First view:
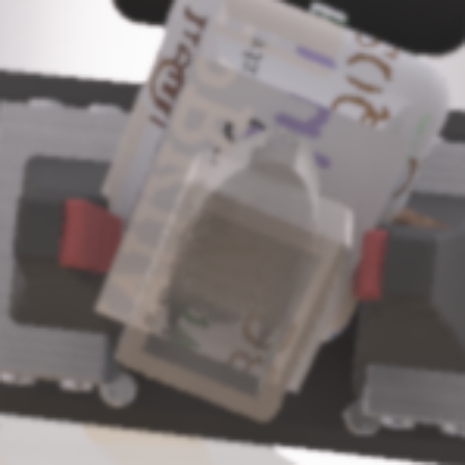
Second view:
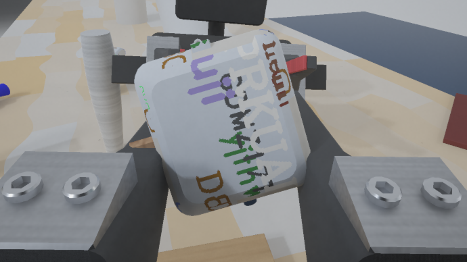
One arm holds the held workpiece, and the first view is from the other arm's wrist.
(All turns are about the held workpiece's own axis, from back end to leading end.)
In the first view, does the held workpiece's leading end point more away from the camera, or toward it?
Toward
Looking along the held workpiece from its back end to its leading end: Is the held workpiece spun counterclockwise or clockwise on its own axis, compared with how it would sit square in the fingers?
Counterclockwise
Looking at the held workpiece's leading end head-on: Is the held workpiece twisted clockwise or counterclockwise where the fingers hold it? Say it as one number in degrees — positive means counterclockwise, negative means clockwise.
-18
